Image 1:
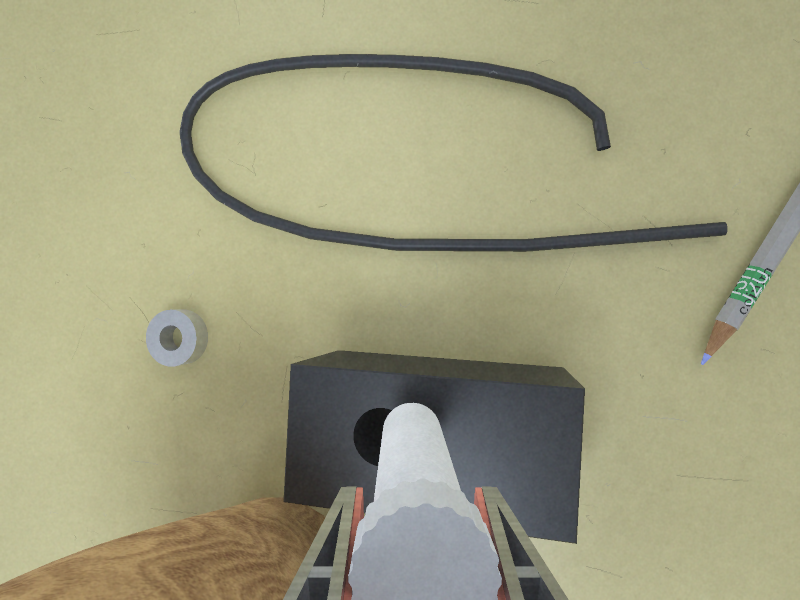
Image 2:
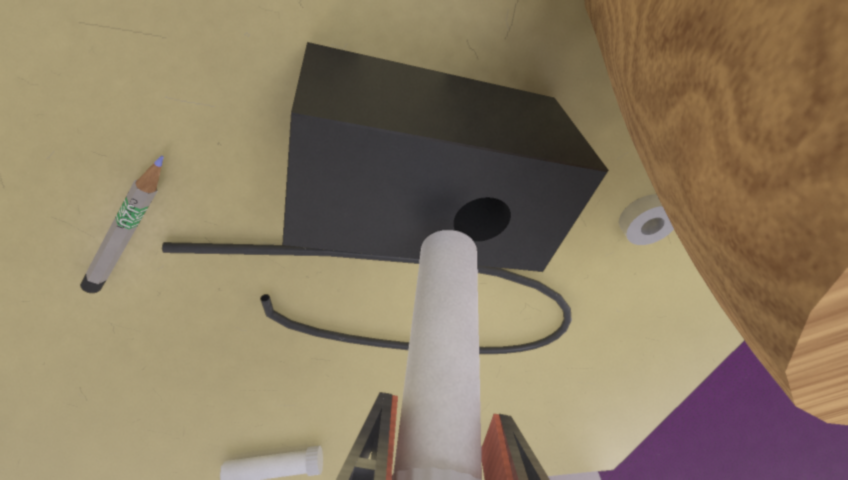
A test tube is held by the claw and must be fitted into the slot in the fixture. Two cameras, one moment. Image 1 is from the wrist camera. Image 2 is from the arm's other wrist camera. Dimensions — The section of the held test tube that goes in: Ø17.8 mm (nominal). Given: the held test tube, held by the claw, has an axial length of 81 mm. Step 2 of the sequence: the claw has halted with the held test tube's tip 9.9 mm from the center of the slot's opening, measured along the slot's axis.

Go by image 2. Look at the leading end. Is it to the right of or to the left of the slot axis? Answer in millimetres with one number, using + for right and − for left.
-13.1

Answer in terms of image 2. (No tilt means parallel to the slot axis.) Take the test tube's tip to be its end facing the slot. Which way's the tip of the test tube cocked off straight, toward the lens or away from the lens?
Away

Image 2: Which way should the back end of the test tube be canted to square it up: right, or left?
It should be canted right.
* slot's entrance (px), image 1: (381, 437)
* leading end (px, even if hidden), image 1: (411, 430)
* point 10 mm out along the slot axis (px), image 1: (374, 445)
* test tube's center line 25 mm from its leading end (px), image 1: (414, 456)
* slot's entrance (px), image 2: (482, 220)
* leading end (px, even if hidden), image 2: (448, 249)
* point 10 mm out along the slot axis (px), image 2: (488, 240)
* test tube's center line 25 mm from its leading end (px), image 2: (445, 309)
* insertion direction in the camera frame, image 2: [-0.11, -0.68, 0.72]
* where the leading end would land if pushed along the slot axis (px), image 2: (444, 229)
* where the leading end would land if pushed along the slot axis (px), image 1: (416, 423)

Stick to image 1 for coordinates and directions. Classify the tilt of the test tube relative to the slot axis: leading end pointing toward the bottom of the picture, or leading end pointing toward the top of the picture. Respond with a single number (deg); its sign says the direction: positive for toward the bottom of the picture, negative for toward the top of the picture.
-0.5
